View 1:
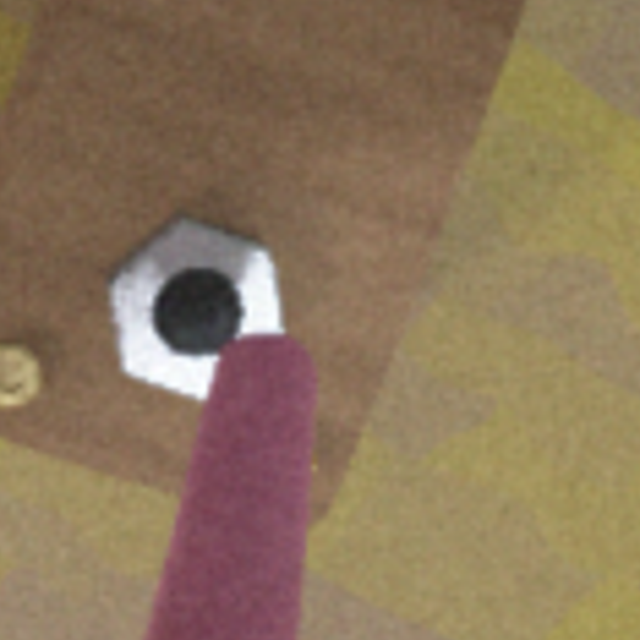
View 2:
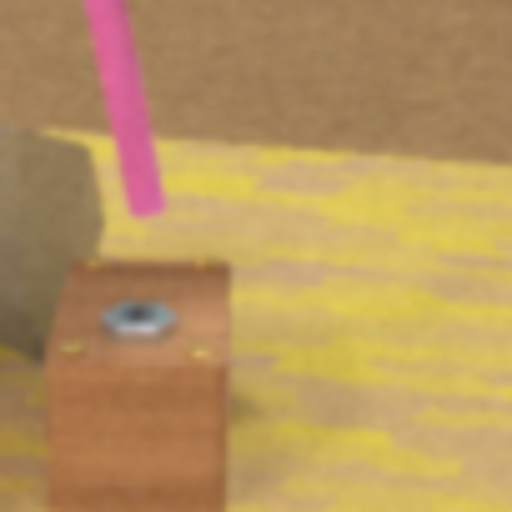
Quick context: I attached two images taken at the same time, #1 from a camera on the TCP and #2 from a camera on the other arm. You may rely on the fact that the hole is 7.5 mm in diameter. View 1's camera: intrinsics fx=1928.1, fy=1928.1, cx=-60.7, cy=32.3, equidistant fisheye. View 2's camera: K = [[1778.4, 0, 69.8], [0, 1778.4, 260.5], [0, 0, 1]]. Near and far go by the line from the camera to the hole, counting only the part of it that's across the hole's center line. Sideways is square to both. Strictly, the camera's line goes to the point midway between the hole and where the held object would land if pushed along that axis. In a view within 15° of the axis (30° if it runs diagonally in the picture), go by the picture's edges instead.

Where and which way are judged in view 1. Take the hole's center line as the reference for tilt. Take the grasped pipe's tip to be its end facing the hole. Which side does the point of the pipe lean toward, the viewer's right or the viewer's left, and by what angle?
The viewer's right, 11.3°
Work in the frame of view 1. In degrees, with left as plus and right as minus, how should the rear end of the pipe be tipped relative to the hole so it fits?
-11.3°
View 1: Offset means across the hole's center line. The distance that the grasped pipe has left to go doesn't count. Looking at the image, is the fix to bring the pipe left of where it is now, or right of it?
The fix is to bring it left.
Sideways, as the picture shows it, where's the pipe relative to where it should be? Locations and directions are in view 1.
Too far right
